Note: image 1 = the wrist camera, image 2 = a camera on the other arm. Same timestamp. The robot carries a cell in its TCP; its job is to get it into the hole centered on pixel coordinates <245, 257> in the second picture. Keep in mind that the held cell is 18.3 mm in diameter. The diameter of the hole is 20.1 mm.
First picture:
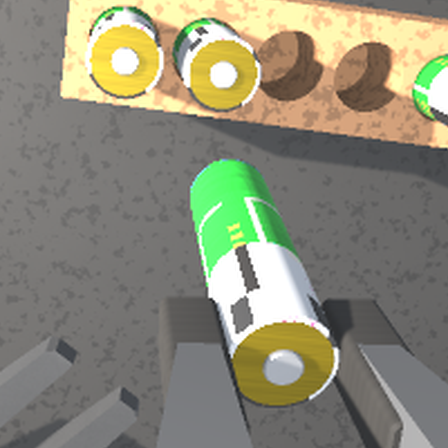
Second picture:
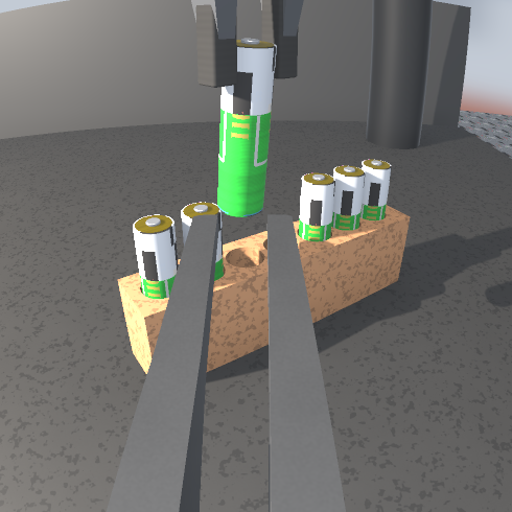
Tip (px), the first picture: (228, 194)
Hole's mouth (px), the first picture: (289, 66)
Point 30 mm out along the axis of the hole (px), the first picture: (315, 85)
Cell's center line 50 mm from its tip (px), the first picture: (265, 311)
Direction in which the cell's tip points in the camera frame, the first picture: [-0.04, -0.45, 0.89]
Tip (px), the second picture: (240, 206)
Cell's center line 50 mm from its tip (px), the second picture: (247, 84)
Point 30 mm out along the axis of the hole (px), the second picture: (244, 203)
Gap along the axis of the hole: 44 mm
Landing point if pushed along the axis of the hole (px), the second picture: (241, 294)
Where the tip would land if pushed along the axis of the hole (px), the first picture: (207, 146)
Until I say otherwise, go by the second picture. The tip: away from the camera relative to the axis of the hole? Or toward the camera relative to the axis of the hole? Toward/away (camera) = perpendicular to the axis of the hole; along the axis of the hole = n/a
Toward
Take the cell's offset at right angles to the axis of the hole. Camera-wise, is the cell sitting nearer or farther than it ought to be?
nearer
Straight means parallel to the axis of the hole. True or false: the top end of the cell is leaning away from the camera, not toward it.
False
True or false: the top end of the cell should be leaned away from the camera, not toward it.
True
